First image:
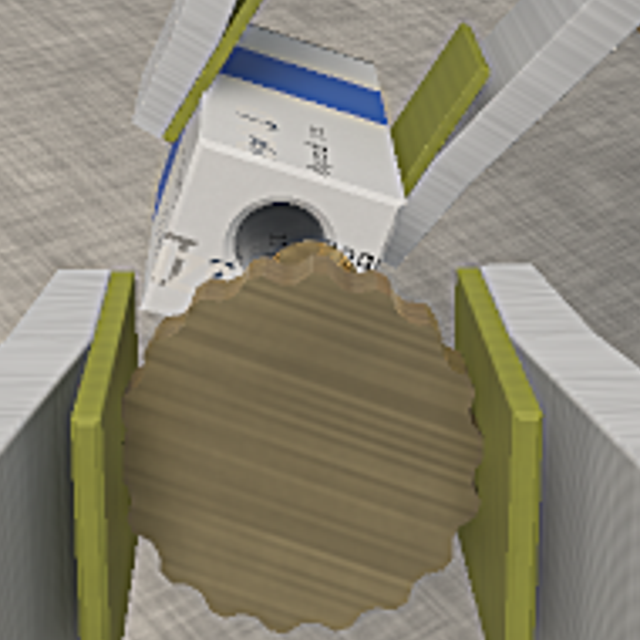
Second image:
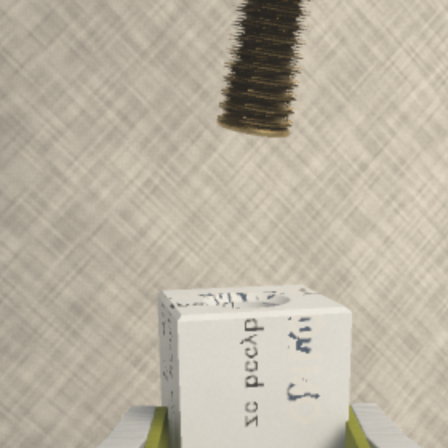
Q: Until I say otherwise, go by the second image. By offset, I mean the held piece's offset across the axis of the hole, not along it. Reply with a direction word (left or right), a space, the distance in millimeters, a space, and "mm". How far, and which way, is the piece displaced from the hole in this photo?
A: right 1.2 mm

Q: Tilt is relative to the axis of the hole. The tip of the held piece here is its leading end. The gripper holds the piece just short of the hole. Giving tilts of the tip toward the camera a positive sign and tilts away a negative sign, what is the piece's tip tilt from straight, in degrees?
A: -10°

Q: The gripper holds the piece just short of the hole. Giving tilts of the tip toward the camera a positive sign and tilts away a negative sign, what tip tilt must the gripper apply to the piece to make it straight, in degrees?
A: +10°

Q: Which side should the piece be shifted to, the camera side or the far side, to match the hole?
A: The far side, 7.8 mm.

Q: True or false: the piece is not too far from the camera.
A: True

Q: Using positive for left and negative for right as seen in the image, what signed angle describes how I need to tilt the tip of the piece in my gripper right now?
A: -10°

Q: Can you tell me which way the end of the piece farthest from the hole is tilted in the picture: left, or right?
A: Right

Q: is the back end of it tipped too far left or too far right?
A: right
